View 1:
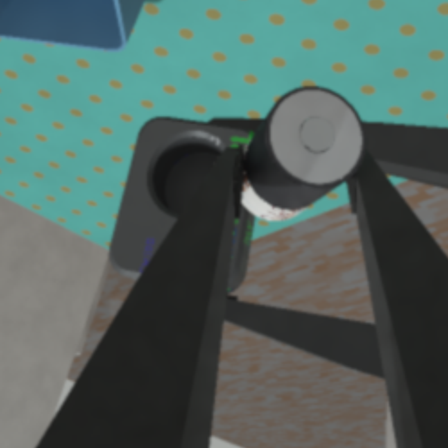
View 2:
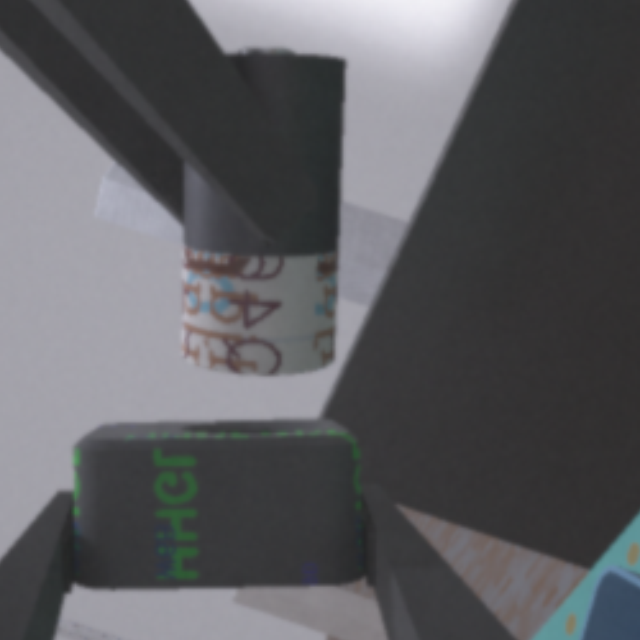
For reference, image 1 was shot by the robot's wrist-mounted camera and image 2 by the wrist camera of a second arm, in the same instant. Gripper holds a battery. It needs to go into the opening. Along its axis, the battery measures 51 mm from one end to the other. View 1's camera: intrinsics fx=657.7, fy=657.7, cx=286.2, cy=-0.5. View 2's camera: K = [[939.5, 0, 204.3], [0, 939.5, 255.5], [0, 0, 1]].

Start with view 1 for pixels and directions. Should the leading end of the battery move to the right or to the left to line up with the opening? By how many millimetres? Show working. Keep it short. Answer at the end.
Leading end at (274,177), opening at (190,173)
Gap along the axis ≈ 14.2 mm
Pushed straight in, it lands at (276,186)
Its miss has a component of 86.5 px to the right
Scale that way ≈ 2.99 px/mm
Offset = 86.5 / 2.99 = 28.9 mm
Answer: left, 28.9 mm

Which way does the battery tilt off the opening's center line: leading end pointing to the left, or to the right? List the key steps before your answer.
Leading end at (274,177)
50 mm back along its center line: (316,135)
If it were straight, that would be at (266,135)
The difference has a component of 49.9 px to the right
At about 4.06 px/mm, that's 49.9 / 4.06 = 12.3 mm
Its rear end leans asin(12.3 / 50) = 14° that way, so its leading end points to the left
Answer: left

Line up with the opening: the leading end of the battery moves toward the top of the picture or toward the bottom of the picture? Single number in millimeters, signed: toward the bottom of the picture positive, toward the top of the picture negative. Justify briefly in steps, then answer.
Leading end at (274,177), opening at (190,173)
Gap along the axis ≈ 14.2 mm
Pushed straight in, it lands at (276,186)
Its miss has a component of 13.0 px toward the bottom of the picture
Scale that way ≈ 3.04 px/mm
Offset = 13.0 / 3.04 = 4.3 mm
Answer: -4.3
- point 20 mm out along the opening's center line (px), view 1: (180,160)
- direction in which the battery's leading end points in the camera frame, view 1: [-0.22, 0.44, 0.87]
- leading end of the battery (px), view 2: (258,356)
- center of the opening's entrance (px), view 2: (254,427)
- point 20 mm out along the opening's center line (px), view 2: (251,326)
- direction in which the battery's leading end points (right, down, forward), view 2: [-0.02, 0.99, 0.15]
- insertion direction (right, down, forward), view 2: [0.02, 0.99, -0.10]
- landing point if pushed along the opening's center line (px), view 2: (260,441)

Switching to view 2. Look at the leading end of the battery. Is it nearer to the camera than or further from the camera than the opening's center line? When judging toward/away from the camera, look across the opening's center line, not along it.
nearer

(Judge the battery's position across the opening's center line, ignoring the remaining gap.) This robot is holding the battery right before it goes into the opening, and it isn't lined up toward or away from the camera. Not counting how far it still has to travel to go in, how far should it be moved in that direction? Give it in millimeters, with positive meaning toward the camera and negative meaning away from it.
-29.3 mm
